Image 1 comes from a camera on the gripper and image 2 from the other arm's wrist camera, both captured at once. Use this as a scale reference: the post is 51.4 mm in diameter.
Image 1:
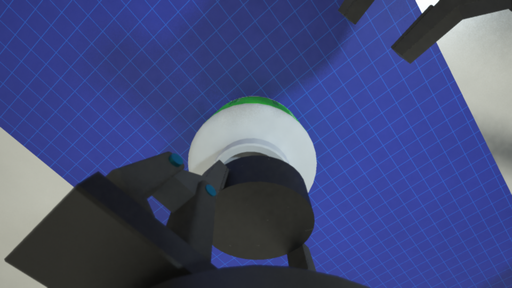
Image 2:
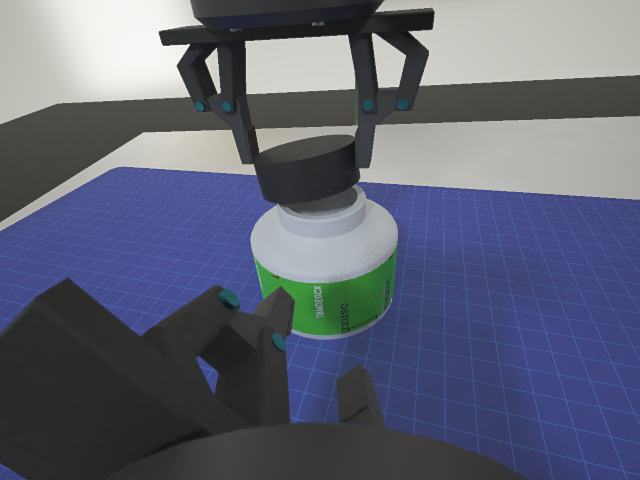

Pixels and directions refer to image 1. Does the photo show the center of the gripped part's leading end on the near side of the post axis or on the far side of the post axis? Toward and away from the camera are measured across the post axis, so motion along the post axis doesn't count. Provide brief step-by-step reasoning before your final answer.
Image 1: leading end at (257, 196), post at (251, 184)
Image 2: leading end at (311, 184), post at (320, 196)
Let g be the gap along the axis, d the offset away from image 1's camera, and s the offset to the right in image 1
s ≈ 4.0 mm
In image 1 it looks 6.3 mm out along the axis: 0.48 g + 0.88 d - 0.03 s = 6.3
In image 2 it looks 7.0 mm out along the axis: 0.88 g + 0.41 d - 0.24 s = 7.0
Solving: g = 7.6 mm, d = 3.2 mm
Final answer: Far side
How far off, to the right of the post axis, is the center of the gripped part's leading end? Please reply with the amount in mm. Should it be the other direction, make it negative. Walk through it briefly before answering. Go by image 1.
Leading end at (257, 196), post at (251, 184)
Gap along the axis ≈ 7.5 mm
Pushed straight on, it lands at (257, 189)
Its miss has a component of 6.7 px right
Scale that way ≈ 1.65 px/mm
Offset = 6.7 / 1.65 = 4.1 mm
Final answer: 4.1
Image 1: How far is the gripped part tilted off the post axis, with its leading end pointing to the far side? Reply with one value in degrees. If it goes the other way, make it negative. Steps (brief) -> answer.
Leading end at (257, 196)
20 mm back along its center line: (257, 224)
If it were straight, that would be at (257, 217)
The difference has a component of 6.9 px to the far side
At about 1.7 px/mm, that's 6.9 / 1.7 = 4.1 mm
Its back end leans asin(4.1 / 20) = 12° that way, so its leading end points to the near side
Final answer: -12
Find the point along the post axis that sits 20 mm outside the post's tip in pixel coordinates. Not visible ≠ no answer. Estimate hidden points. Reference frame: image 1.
(249, 203)
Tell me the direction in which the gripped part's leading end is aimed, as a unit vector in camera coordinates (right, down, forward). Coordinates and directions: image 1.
[-0.01, -0.51, 0.86]
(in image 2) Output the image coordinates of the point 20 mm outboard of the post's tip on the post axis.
(318, 163)
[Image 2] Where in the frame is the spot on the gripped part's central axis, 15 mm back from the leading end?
(305, 158)
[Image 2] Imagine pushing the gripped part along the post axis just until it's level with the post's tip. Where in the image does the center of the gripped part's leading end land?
(312, 196)
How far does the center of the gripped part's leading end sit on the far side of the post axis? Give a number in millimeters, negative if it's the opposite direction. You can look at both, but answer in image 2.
0.8
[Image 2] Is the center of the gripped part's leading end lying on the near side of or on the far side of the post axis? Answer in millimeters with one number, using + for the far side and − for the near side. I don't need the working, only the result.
0.8
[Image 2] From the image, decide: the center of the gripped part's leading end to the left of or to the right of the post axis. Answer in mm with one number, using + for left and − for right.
5.1
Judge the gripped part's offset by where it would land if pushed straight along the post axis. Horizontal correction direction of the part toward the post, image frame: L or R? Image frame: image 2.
R
